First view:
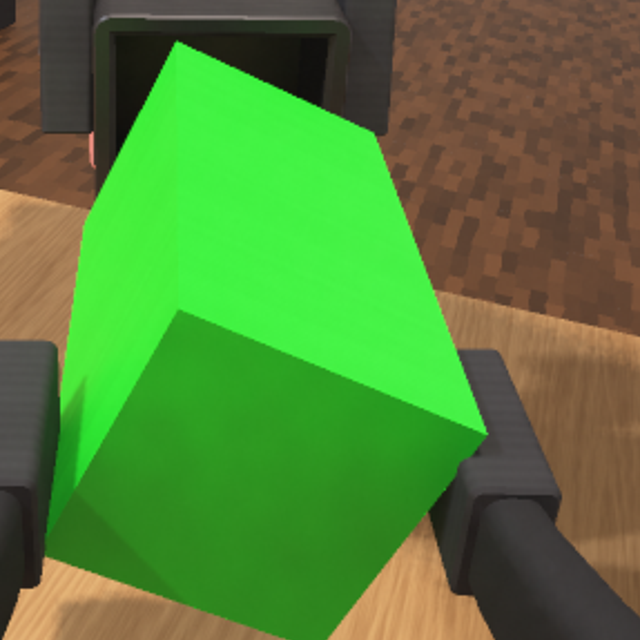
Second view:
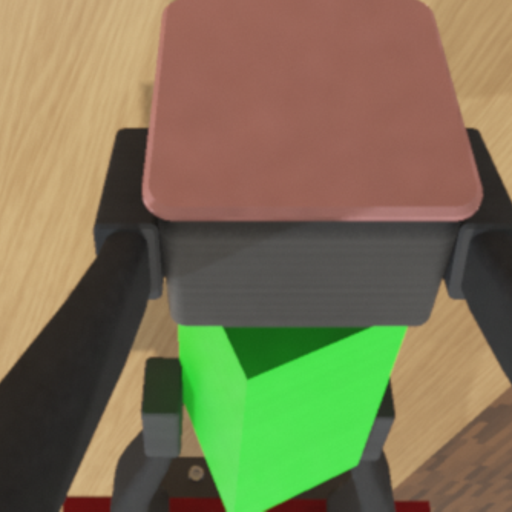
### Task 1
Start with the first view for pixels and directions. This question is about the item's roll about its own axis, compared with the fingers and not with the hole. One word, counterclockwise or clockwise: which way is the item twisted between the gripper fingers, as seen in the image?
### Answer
clockwise

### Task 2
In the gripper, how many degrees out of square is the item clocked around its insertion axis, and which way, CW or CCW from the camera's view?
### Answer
24° CW

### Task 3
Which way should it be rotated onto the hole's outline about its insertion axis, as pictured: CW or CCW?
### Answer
CCW

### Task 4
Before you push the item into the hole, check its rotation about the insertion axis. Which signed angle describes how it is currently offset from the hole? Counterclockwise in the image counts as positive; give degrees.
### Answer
-24°

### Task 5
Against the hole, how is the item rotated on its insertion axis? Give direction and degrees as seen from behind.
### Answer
Clockwise 24°

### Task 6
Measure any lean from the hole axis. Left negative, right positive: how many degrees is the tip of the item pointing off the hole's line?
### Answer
2°

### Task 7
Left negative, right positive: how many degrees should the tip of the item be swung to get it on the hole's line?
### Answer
-2°

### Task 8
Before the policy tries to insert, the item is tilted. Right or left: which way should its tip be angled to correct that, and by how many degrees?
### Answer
Left, 2 degrees
